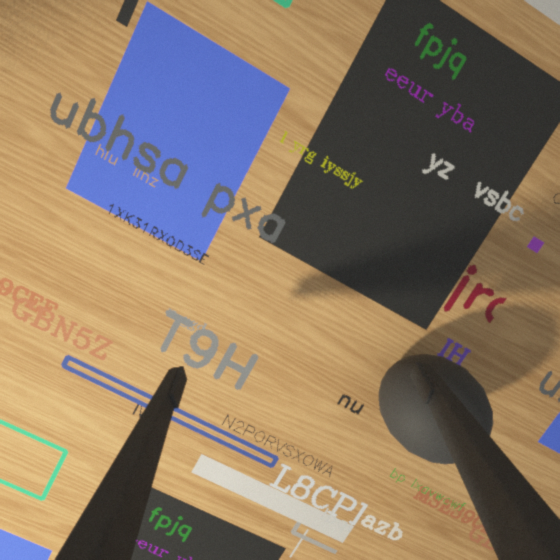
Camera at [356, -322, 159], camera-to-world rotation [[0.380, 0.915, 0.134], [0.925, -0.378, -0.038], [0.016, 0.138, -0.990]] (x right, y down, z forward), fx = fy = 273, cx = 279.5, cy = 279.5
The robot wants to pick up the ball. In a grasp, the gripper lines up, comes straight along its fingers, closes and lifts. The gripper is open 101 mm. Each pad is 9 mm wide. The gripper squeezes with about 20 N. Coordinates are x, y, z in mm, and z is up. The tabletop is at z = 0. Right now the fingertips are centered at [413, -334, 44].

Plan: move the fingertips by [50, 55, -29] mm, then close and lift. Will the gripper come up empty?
No

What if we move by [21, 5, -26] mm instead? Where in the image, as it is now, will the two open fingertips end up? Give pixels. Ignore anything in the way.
[225, 380] and [408, 376]
